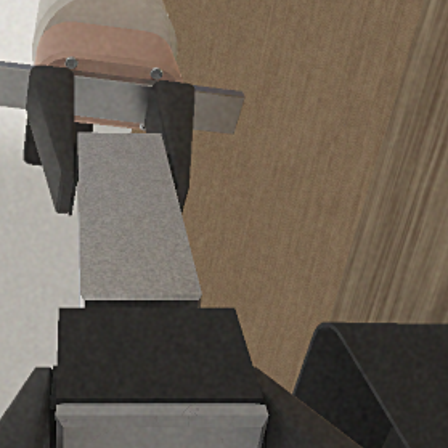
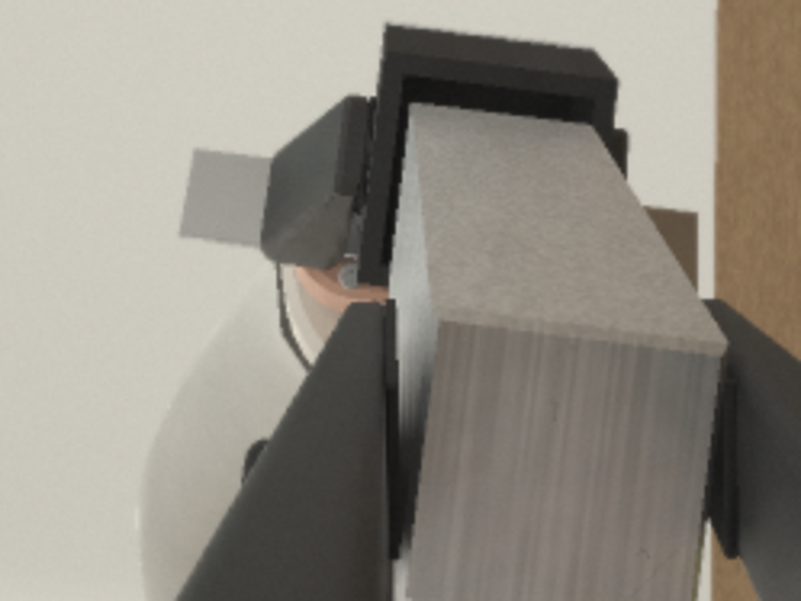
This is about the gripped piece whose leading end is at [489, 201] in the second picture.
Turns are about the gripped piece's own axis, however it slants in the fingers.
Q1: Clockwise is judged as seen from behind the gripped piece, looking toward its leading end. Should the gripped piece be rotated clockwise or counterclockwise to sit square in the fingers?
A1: Counterclockwise
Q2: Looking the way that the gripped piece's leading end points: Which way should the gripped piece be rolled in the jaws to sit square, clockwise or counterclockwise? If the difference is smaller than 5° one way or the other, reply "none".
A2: Counterclockwise
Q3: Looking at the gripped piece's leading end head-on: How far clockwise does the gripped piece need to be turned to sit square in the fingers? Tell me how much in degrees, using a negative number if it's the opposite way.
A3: +8
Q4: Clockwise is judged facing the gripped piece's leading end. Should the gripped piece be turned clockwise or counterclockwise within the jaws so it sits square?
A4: Clockwise
